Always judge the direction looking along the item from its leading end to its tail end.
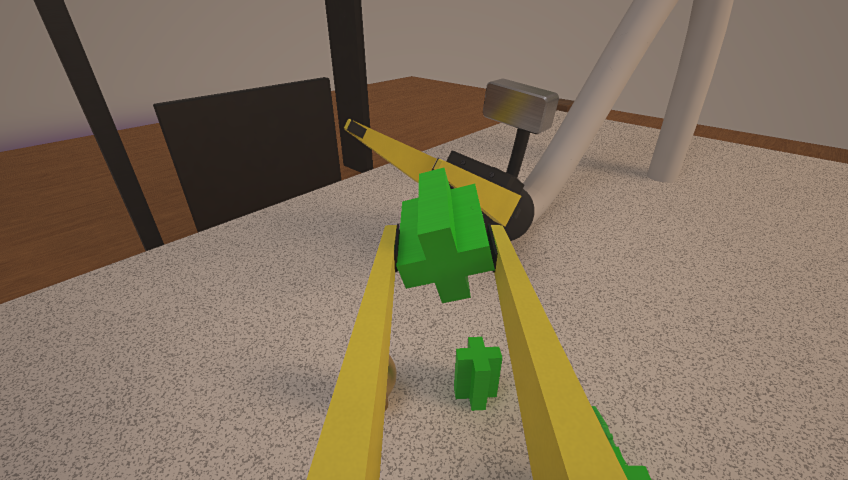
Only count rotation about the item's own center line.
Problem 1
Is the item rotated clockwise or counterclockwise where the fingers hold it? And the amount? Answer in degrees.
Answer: 16° clockwise
